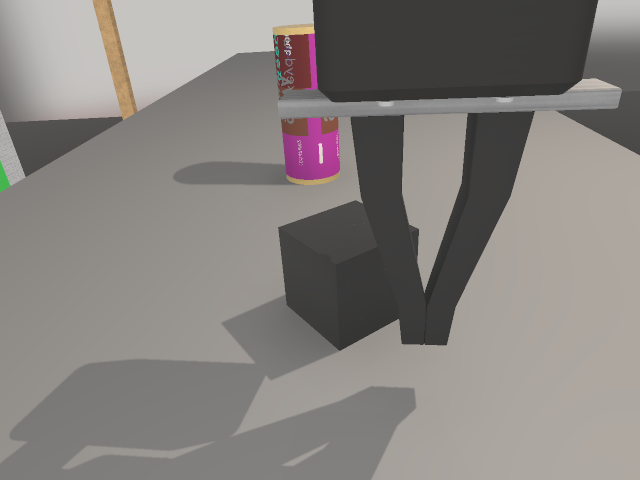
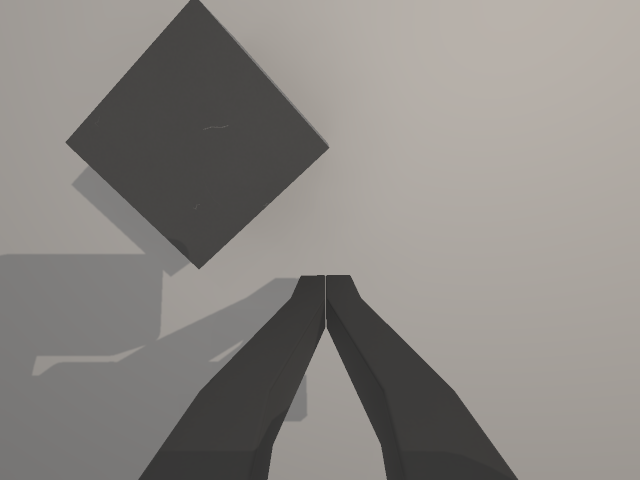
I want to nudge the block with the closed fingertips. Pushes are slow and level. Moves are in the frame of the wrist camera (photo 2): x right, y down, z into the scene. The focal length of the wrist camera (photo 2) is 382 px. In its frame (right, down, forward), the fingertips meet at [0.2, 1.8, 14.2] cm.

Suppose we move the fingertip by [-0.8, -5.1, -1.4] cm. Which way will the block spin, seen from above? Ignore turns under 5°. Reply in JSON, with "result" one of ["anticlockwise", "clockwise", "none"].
{"result": "anticlockwise"}
